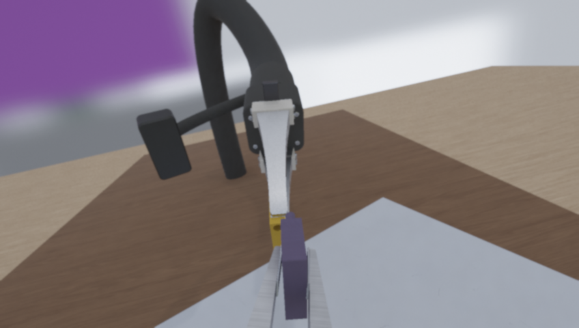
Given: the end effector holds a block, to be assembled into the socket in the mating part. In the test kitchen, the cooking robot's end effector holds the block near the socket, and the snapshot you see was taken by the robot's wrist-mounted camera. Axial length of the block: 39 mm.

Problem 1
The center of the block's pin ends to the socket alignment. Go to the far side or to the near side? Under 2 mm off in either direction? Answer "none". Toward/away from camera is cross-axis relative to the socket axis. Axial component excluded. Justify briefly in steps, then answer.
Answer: Leading end at (290, 233), socket at (279, 241)
Gap along the axis ≈ 5.2 mm
Pushed straight in, it lands at (290, 226)
Its miss has a component of 14.2 px to the near side
Scale that way ≈ 0.98 px/mm
Offset = 14.2 / 0.98 = 14.5 mm
=> far side
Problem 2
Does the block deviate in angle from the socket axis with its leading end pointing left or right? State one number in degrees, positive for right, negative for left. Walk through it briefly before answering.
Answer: Leading end at (290, 233)
30 mm back along its center line: (294, 276)
If it were straight, that would be at (295, 283)
The difference has a component of 1.0 px left
At about 2.04 px/mm, that's 1.0 / 2.04 = 0.5 mm
Its tail end leans asin(0.5 / 30) = 1° that way, so its leading end points right
=> 1
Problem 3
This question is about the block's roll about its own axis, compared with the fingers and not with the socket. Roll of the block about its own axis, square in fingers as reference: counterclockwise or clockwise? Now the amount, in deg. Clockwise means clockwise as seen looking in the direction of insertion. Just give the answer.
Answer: 4 deg counterclockwise
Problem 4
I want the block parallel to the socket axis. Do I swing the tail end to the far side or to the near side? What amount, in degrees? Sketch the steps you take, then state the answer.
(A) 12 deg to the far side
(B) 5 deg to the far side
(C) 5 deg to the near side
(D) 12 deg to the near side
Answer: If it were straight, the block would be seen about 54° from end-on
It's seen about 42° from end-on
Its tail end leans 54 - 42 = 12° to the near side, so its leading end points to the far side
=> A
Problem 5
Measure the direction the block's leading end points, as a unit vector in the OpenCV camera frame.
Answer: [-0.05, -0.45, 0.89]
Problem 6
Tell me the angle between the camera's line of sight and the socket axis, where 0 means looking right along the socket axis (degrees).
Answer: 56
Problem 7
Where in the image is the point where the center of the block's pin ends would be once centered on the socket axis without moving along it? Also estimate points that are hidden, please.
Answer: (279, 248)
